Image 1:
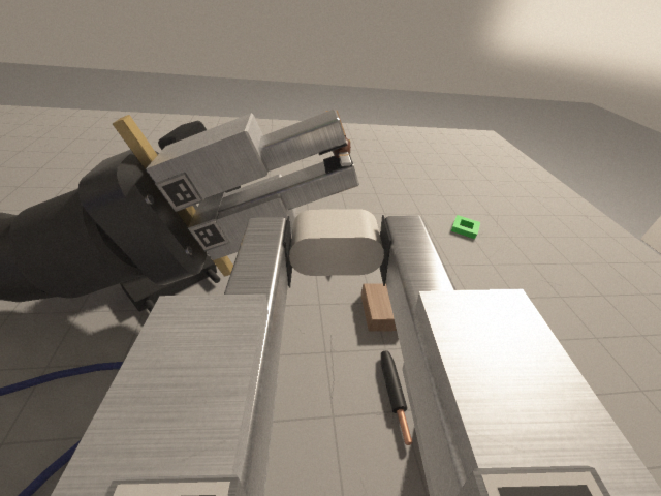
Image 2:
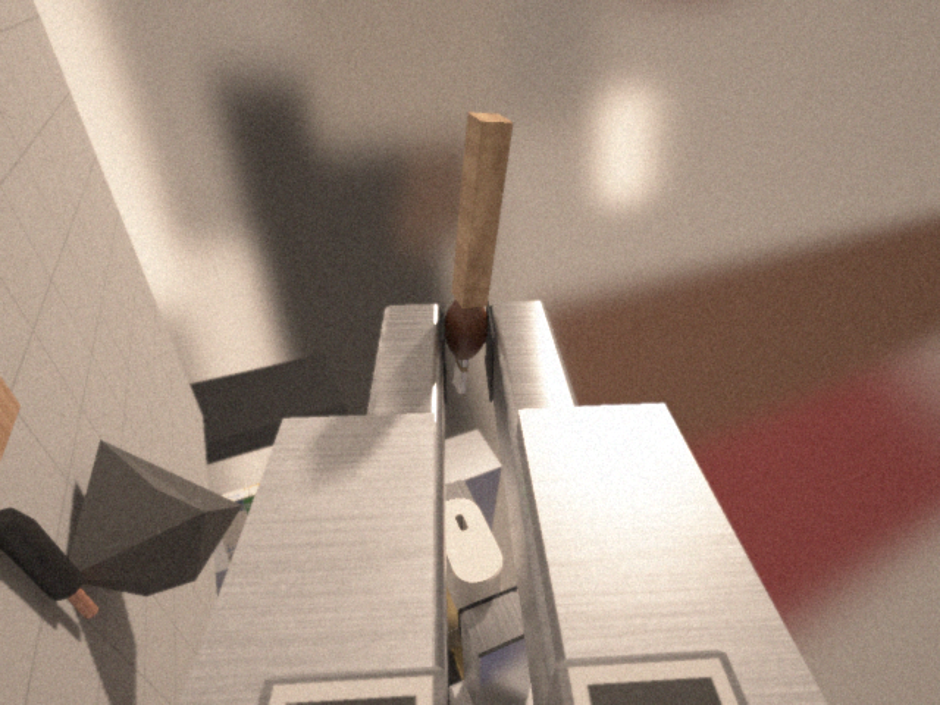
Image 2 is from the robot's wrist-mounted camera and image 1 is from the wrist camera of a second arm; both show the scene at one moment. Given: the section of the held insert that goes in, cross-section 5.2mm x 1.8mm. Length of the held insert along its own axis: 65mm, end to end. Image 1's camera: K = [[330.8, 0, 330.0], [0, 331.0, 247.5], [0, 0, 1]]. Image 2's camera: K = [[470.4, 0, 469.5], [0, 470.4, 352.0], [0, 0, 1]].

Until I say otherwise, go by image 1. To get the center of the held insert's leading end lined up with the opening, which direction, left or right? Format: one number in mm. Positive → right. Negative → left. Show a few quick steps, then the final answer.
Tip at (346, 164), opening at (349, 225)
Gap along the axis ≈ 52.8 mm
Pushed straight in, it lands at (354, 220)
Its miss has a component of 5.7 px right
Scale that way ≈ 2.69 px/mm
Offset = 5.7 / 2.69 = 2.1 mm
So: -2.1

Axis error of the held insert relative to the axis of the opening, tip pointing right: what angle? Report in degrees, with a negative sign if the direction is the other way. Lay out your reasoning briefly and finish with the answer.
Tip at (346, 164)
10 mm back along its center line: (343, 154)
If it were straight, that would be at (345, 156)
The difference has a component of 1.4 px left
At about 1.92 px/mm, that's 1.4 / 1.92 = 0.7 mm
Its tail end leans asin(0.7 / 10) = 4° that way, so its tip points right
So: 4

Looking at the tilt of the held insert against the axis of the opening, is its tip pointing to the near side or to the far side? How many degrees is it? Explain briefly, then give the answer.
Tip at (346, 164)
10 mm back along its center line: (343, 154)
If it were straight, that would be at (345, 156)
The difference has a component of 2.1 px to the near side
At about 1.84 px/mm, that's 2.1 / 1.84 = 1.1 mm
Its tail end leans asin(1.1 / 10) = 6° that way, so its tip points to the far side
So: far side, 6°

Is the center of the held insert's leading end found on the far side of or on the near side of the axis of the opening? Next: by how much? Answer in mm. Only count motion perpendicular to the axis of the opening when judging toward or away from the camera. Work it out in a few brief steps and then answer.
Image 1: tip at (346, 164), opening at (349, 225)
Image 2: tip at (458, 387), opening at (461, 522)
Let g be the gap along the axis, d the offset away from image 1's camera, and s the offset to the right in image 1
s ≈ 2.1 mm
In image 1 it looks 30.4 mm out along the axis: 0.55 g - 0.84 d + 0.01 s = 30.4
In image 2 it looks 1.4 mm across the axis (right is positive): -0.99 d - 0.16 s = 1.4
Solving: g = 52.6 mm, d = -1.8 mm
So: near side, 1.8 mm

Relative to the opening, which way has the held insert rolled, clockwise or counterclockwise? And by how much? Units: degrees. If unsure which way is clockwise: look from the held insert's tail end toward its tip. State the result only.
clockwise, 2°
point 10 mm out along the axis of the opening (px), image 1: (348, 211)
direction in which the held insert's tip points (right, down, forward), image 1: [0.11, 0.67, -0.73]
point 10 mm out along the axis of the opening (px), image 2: (460, 501)
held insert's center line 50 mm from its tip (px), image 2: (480, 197)
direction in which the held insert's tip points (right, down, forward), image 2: [-0.10, 0.80, 0.59]
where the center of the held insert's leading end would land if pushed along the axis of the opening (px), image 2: (465, 515)

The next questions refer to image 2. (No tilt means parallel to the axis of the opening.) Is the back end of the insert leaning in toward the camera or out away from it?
toward

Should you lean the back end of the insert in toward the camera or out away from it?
away

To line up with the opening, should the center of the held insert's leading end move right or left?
left
